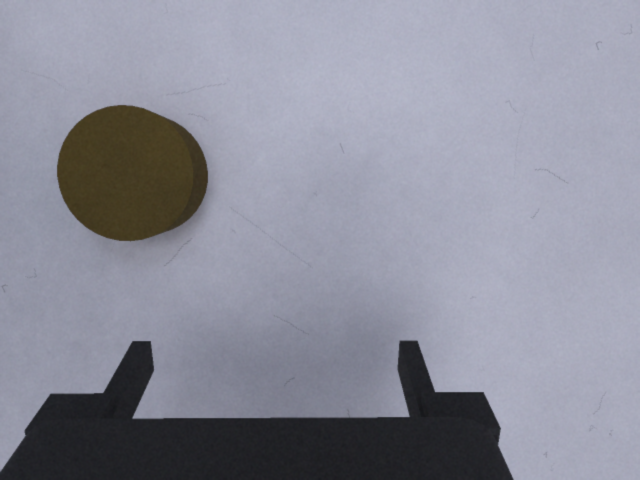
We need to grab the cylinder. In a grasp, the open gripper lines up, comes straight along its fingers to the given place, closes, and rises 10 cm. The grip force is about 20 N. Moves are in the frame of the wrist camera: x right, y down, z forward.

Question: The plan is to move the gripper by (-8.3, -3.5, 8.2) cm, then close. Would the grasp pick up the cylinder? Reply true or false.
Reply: false

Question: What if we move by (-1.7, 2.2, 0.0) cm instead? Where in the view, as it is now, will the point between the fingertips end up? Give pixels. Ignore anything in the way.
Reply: (220, 425)

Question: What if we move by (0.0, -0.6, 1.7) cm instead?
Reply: (280, 323)

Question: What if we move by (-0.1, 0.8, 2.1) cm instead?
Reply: (277, 362)

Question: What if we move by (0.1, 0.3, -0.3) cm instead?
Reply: (277, 364)

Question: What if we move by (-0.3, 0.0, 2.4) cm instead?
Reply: (273, 338)

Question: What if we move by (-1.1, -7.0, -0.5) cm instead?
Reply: (237, 118)

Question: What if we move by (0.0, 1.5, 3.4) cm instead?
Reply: (283, 375)
